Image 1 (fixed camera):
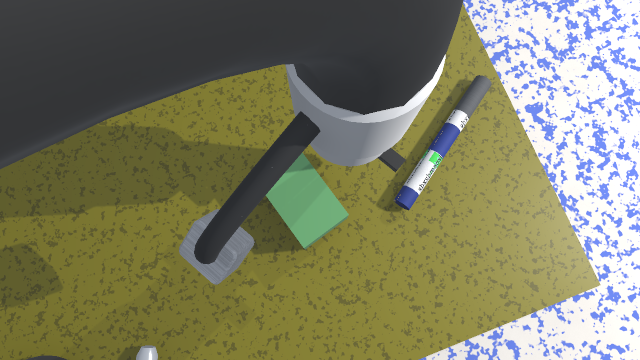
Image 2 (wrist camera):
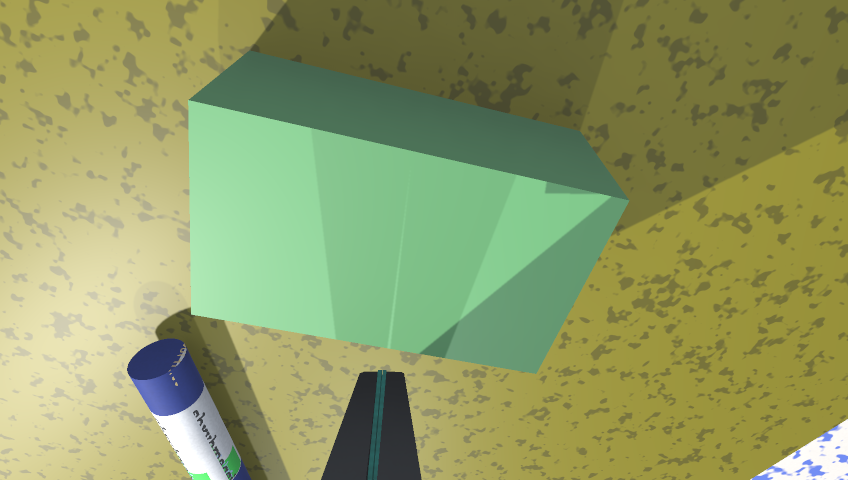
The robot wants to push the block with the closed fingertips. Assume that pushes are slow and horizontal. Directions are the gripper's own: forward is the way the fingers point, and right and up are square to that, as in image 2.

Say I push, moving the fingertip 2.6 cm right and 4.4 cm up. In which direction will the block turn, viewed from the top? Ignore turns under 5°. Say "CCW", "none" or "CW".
CCW

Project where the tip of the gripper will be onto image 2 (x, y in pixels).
[492, 247]

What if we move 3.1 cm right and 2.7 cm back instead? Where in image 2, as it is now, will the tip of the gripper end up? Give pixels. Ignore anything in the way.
[511, 475]
